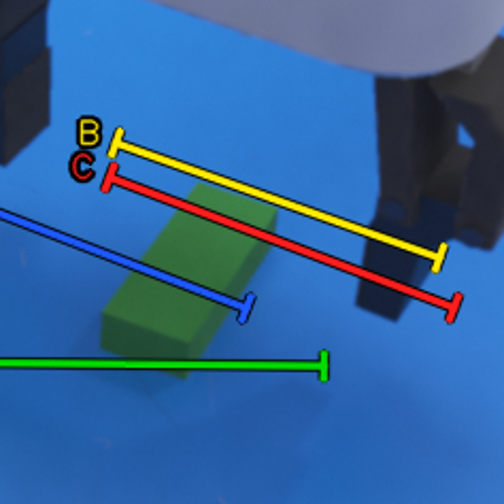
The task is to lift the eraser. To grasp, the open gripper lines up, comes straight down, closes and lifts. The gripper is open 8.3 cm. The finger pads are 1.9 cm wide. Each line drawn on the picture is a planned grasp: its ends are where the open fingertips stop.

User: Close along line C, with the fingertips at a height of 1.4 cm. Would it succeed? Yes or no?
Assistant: No
